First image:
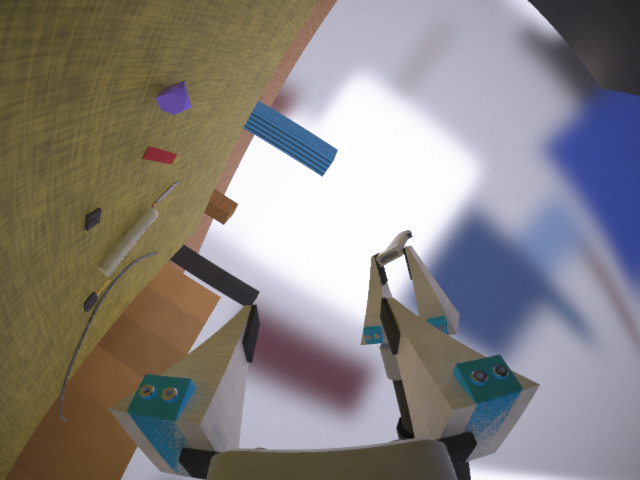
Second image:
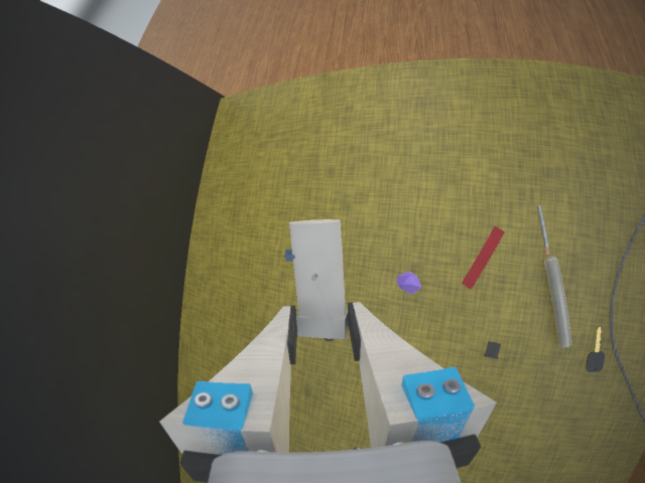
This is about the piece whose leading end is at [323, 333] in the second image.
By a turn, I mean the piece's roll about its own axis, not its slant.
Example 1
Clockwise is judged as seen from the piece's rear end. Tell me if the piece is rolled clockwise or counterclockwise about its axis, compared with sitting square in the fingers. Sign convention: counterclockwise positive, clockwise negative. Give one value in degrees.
-15

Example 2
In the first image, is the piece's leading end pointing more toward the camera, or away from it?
toward

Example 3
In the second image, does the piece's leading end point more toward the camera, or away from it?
away
